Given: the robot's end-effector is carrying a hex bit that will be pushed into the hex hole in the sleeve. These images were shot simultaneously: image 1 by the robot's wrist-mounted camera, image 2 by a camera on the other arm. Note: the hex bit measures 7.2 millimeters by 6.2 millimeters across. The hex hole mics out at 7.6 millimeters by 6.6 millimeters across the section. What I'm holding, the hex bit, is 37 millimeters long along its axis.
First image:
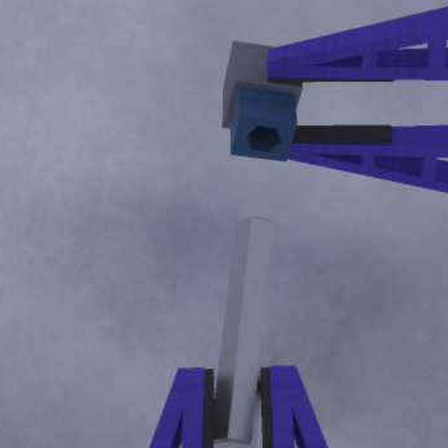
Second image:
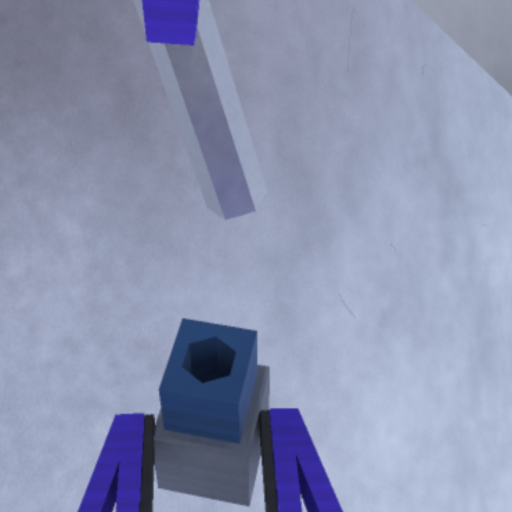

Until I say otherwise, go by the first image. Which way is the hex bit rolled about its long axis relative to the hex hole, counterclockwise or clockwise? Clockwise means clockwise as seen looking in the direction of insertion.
Clockwise
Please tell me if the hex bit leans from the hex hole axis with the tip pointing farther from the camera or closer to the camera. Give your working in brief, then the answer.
If it were straight, the hex bit would be seen about 47° from end-on
It's seen about 61° from end-on
Its tail end leans 61 - 47 = 14° farther from the camera, so its tip points closer to the camera
So: Closer
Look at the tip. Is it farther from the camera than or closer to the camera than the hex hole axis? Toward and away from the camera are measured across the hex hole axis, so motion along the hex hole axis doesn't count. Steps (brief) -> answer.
The first image: tip at (255, 224), hex hole at (263, 139)
The second image: tip at (238, 202), hex hole at (209, 359)
Let g be the gap along the axis, d the offset away from the first image's camera, and s the offset to the right in the first image
s ≈ -2.2 mm
In the first image it looks 14.7 mm out along the axis: 0.66 g + 0.75 d + 0.01 s = 14.7
In the second image it looks 4.5 mm across the axis (right is positive): -1.0 d - 0.07 s = 4.5
Solving: g = 27.2 mm, d = -4.3 mm
So: Closer
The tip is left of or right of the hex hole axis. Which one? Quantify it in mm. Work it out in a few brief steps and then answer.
Tip at (255, 224), hex hole at (263, 139)
Gap along the axis ≈ 27.5 mm
Pushed straight in, it lands at (251, 123)
Its miss has a component of 11.0 px left
Scale that way ≈ 4.99 px/mm
Offset = 11.0 / 4.99 = 2.2 mm
So: 2.2 mm left
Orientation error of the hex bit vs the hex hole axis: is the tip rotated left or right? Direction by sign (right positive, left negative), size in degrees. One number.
7
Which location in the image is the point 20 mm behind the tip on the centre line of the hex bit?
(244, 335)
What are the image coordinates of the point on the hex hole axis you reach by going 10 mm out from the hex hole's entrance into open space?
(265, 173)
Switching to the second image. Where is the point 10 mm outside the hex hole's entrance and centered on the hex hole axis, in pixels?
(206, 312)
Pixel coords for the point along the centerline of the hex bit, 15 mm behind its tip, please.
(202, 94)
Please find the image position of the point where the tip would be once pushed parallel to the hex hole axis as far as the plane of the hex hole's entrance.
(241, 344)
